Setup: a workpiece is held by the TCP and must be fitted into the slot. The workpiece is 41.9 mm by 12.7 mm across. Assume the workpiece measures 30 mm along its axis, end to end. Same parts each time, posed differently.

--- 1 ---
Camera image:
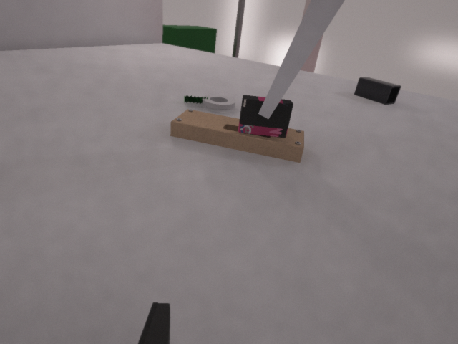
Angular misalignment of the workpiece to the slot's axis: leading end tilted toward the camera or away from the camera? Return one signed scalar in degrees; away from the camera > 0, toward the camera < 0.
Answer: 0.0
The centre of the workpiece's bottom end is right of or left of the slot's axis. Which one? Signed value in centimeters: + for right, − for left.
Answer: 1.3
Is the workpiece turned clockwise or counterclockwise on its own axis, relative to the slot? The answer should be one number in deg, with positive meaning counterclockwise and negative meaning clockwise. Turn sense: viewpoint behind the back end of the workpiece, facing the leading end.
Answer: 13.3
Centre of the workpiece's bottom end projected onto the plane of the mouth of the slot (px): [261, 133]
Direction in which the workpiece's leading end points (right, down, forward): [-0.11, 0.88, 0.47]

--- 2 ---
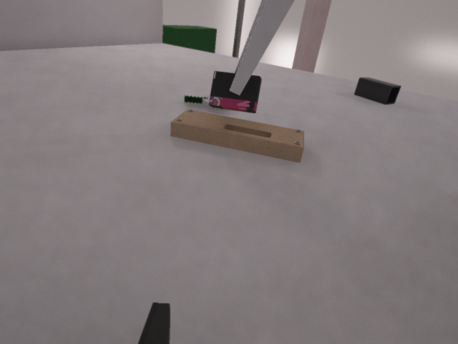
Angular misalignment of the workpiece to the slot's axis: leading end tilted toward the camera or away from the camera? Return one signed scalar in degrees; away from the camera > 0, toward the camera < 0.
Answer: -24.6
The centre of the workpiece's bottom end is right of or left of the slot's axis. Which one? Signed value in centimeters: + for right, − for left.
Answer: -1.6
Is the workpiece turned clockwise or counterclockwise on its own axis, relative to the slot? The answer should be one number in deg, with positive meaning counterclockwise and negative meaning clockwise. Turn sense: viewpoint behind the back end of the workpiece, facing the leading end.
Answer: -2.7
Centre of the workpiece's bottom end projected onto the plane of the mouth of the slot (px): [230, 125]
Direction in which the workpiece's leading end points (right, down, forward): [-0.17, 0.98, 0.06]

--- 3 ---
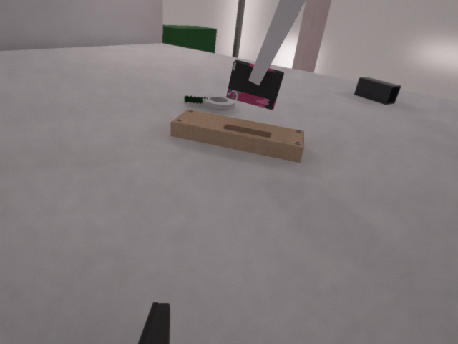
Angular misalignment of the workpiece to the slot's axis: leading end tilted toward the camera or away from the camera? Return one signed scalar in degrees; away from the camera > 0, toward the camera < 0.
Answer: 0.3
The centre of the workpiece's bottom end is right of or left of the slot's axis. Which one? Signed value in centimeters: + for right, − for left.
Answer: -0.1
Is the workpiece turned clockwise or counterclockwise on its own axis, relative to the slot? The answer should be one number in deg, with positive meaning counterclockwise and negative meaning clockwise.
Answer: 1.6
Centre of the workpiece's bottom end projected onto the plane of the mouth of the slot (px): [246, 128]
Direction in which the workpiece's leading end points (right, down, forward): [-0.21, 0.86, 0.47]

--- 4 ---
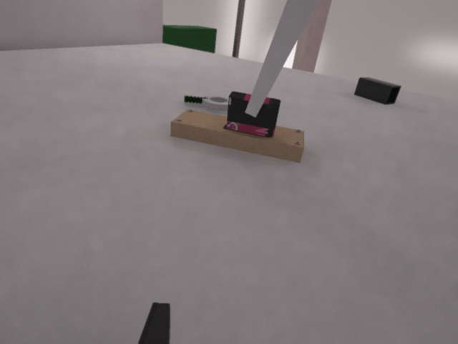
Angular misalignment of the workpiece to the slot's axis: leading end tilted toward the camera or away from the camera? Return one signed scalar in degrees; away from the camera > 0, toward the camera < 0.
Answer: 10.7
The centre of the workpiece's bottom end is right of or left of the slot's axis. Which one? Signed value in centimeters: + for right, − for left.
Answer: 0.3
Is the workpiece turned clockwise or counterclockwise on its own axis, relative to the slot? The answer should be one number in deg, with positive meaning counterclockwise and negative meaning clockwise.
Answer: 0.0
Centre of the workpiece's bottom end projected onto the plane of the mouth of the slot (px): [250, 131]
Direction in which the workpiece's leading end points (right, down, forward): [-0.07, 0.78, 0.62]

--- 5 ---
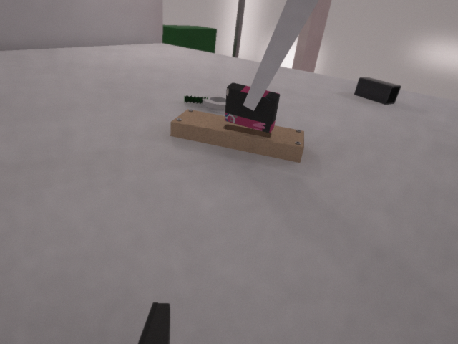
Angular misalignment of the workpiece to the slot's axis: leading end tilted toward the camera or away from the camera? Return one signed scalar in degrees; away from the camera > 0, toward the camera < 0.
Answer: 10.0
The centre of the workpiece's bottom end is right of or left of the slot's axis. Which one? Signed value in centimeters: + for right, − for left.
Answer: 0.1
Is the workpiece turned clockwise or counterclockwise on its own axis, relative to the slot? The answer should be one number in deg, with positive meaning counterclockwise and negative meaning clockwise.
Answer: -9.6
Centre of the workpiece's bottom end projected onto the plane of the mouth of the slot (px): [247, 133]
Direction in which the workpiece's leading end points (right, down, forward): [-0.06, 0.79, 0.61]

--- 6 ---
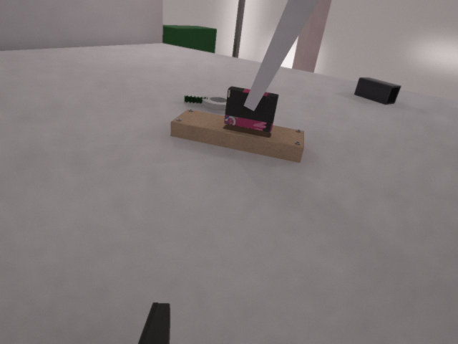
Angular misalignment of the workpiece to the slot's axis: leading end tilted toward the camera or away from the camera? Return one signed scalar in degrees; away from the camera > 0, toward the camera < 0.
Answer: 0.0
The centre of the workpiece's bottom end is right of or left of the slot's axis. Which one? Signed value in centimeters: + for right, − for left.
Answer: 0.0
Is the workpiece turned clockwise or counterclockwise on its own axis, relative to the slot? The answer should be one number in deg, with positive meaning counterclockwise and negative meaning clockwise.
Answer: 0.0
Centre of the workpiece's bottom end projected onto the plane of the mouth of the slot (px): [247, 130]
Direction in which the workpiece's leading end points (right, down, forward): [-0.11, 0.88, 0.47]
